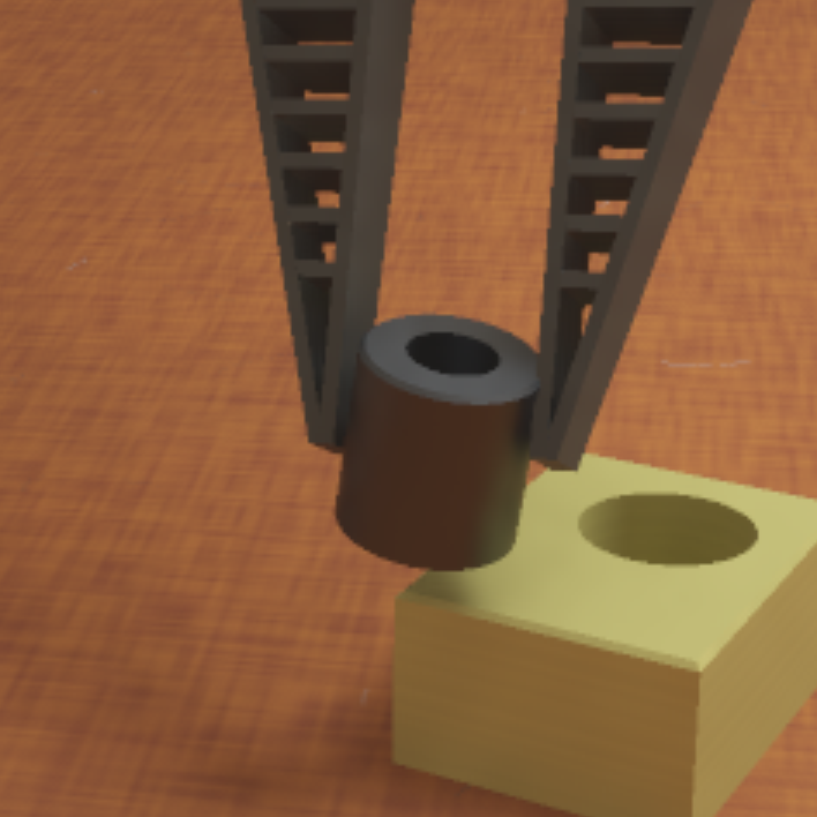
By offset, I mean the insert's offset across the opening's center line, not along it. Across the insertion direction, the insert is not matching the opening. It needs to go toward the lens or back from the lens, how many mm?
Back from the lens, 21.5 mm.

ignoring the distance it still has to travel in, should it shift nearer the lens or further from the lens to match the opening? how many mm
further from the lens, 21.5 mm

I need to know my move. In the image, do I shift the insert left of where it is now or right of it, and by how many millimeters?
Right of it, 29.9 mm

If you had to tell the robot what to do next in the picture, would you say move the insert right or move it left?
I'd say move it right.

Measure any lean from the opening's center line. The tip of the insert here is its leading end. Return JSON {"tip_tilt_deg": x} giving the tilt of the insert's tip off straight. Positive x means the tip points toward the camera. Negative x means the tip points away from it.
{"tip_tilt_deg": -5.6}

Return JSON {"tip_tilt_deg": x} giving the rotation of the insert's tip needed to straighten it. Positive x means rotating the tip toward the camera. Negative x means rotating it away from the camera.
{"tip_tilt_deg": 5.6}

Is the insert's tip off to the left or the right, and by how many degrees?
The left, 7.4°

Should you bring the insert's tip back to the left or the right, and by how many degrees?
The right, 7.4°

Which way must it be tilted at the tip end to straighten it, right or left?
right
